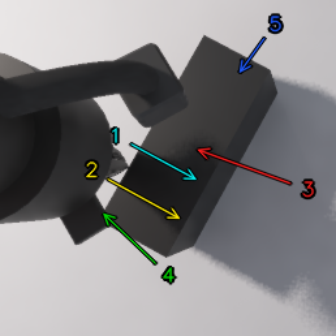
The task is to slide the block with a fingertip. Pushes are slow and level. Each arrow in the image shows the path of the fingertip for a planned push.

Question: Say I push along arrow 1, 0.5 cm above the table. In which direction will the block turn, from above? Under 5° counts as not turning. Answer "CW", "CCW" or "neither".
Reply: CCW
